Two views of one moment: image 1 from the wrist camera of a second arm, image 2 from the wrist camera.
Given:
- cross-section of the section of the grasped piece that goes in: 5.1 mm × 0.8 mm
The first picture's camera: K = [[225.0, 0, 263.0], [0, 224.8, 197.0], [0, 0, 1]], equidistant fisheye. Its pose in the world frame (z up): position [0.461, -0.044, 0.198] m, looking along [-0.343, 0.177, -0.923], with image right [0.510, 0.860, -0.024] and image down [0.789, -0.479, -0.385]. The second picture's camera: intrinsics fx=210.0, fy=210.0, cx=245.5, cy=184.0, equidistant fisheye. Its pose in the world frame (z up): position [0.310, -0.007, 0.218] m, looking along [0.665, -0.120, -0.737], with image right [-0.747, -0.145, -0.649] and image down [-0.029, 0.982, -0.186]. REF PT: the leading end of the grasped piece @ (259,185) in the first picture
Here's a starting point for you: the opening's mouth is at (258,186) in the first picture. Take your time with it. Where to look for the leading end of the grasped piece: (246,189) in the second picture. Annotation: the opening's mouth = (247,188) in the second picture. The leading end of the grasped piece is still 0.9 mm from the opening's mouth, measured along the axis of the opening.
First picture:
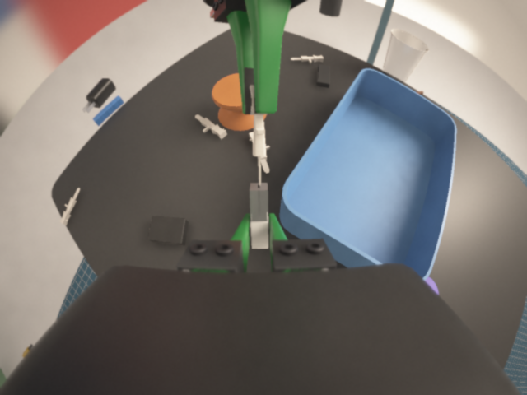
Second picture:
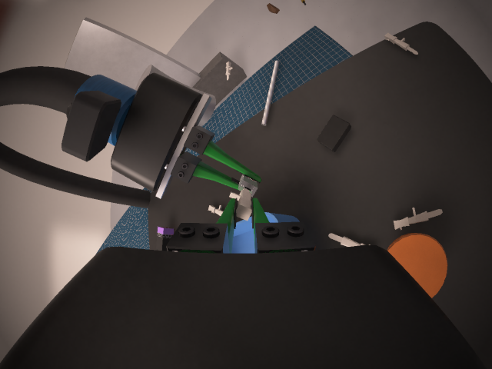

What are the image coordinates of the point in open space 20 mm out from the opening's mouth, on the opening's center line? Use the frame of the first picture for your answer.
(257,146)
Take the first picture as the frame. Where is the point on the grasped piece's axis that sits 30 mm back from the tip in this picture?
(258,124)
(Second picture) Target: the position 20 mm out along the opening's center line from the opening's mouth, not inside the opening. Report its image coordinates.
(247,197)
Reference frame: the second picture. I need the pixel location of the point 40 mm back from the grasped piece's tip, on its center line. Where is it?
(243,207)
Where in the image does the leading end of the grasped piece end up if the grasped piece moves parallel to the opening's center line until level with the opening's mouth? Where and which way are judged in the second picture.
(246,188)
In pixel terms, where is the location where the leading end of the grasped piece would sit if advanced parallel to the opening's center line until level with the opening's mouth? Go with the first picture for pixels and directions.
(260,186)
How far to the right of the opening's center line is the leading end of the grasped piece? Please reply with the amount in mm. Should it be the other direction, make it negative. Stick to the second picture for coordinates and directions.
-1.1
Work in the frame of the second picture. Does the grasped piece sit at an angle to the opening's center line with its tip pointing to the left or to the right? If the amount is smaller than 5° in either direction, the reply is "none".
none
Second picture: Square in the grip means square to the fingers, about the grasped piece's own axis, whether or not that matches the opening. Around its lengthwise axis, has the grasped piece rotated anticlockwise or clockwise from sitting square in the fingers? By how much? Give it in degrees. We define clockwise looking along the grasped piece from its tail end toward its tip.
Hard to tell from this view: probably between 40° clockwise and 4° clockwise. I'd look again from closer, or from another side.
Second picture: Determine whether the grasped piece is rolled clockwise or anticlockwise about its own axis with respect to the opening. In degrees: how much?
Hard to tell from this view: somewhere between 9° clockwise and 27° anticlockwise. I'd look again from closer, or from another side.
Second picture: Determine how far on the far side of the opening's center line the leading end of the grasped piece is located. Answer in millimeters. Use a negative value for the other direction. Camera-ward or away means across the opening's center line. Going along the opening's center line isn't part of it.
0.1
